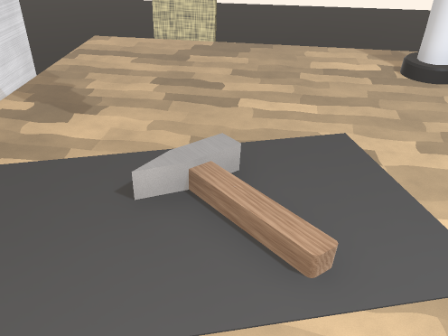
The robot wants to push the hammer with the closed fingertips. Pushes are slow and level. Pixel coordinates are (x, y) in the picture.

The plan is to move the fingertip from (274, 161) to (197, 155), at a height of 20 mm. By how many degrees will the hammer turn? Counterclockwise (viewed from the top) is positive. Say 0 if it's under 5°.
29
